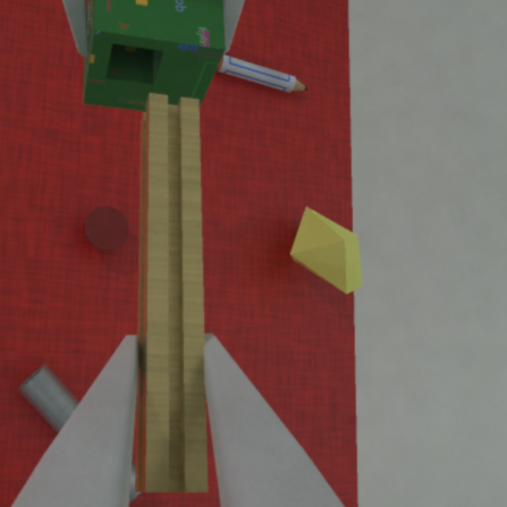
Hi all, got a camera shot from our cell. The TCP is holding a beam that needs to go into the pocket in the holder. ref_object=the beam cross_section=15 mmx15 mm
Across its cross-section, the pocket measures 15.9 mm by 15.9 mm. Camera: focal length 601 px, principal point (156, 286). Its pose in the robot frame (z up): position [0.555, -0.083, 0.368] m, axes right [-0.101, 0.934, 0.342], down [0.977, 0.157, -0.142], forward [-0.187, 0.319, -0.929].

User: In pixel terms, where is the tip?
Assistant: (168, 111)
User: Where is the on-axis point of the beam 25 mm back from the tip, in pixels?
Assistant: (169, 183)
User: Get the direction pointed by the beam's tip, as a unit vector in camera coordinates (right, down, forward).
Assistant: [0.00, -0.95, 0.33]
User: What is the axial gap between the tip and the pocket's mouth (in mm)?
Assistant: 18.0
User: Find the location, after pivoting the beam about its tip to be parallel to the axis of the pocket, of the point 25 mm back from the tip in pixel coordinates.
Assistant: (170, 182)
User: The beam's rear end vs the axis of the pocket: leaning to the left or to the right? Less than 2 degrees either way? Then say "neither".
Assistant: neither
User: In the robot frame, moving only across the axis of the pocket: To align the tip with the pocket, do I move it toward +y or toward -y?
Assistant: -y
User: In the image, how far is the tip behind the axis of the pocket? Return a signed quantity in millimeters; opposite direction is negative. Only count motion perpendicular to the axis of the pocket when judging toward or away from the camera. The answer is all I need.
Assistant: -0.5
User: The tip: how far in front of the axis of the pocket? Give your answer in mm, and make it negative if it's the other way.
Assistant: 0.5
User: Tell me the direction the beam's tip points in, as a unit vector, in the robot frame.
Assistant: [-0.99, -0.04, -0.17]
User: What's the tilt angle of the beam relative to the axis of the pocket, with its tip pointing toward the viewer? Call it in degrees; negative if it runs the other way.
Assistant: 1
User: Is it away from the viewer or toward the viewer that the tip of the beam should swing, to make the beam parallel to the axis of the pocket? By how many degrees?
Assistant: 1 degree away
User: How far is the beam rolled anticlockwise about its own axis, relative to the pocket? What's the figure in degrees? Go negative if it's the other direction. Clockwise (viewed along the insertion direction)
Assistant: 1
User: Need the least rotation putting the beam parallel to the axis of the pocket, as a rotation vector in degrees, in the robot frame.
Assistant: [0, -2, 0]
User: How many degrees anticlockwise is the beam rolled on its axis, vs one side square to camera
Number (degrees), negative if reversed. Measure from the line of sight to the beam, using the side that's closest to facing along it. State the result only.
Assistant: -13
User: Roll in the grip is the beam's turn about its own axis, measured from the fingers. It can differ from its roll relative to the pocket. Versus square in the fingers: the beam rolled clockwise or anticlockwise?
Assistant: clockwise
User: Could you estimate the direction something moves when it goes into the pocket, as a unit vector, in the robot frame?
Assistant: [-0.98, -0.05, -0.19]
